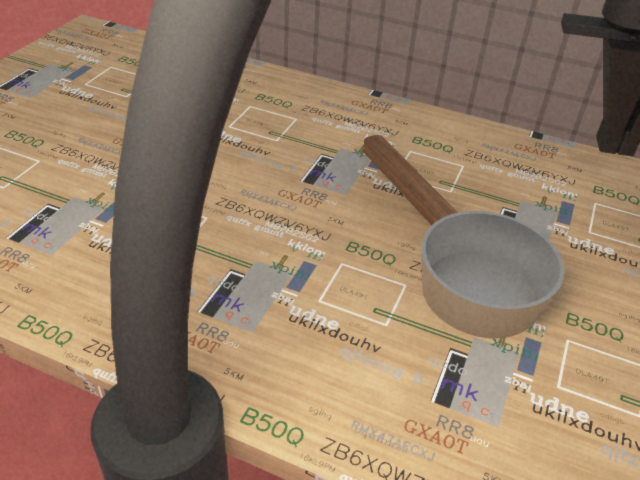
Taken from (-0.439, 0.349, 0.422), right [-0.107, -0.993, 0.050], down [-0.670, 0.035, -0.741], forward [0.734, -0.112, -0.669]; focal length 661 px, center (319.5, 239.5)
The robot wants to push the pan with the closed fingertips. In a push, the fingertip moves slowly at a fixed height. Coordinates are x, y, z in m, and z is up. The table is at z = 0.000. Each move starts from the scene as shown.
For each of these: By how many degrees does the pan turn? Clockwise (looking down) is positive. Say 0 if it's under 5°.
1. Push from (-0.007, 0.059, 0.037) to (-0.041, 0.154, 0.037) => 0
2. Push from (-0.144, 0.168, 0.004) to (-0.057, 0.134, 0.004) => -13
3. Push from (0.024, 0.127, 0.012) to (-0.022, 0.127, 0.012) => 14
